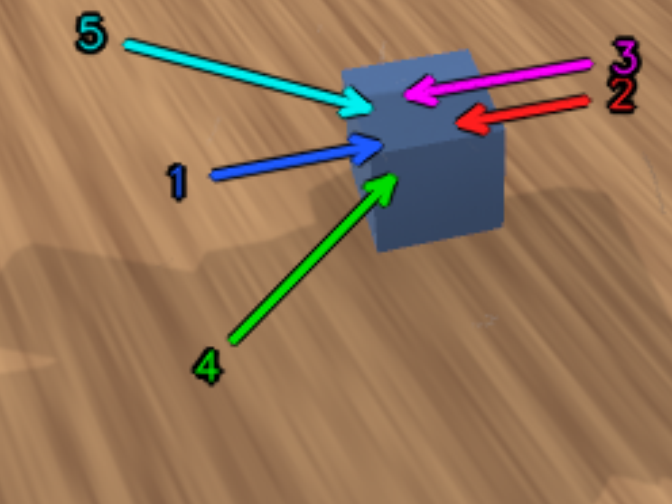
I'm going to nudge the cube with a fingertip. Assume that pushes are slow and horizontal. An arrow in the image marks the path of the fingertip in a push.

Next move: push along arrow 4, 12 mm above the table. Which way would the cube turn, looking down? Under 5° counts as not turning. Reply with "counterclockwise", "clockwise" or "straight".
straight
